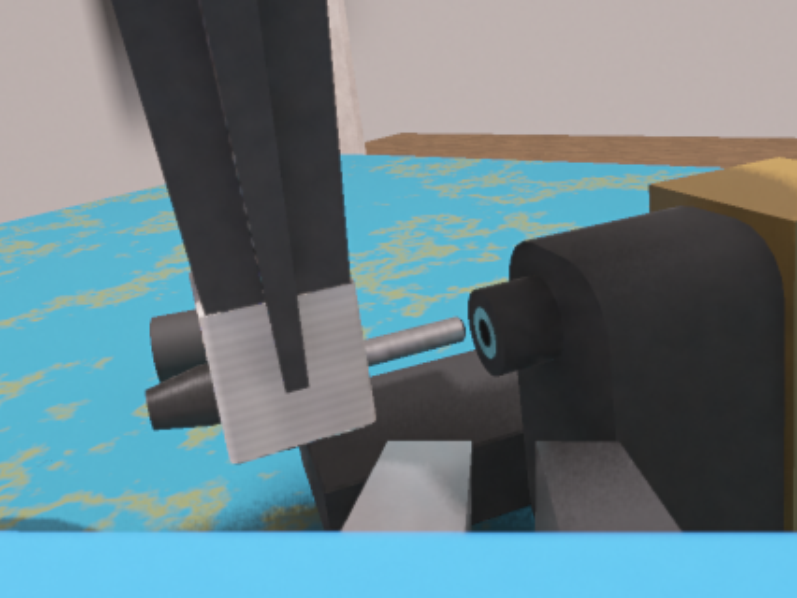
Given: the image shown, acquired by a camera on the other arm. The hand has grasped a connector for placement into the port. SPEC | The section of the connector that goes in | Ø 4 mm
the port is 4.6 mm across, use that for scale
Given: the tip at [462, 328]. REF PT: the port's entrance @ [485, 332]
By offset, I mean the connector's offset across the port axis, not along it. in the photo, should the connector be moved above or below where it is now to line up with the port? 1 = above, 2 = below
2

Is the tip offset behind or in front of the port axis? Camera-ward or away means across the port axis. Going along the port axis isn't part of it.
behind

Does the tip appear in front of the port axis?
no

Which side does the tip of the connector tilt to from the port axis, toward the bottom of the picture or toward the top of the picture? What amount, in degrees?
0°

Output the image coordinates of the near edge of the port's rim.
[490, 331]

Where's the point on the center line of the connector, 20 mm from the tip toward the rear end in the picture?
[334, 361]

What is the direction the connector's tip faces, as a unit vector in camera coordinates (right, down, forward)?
[0.90, -0.20, 0.39]

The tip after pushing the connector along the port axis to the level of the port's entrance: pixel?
[479, 323]
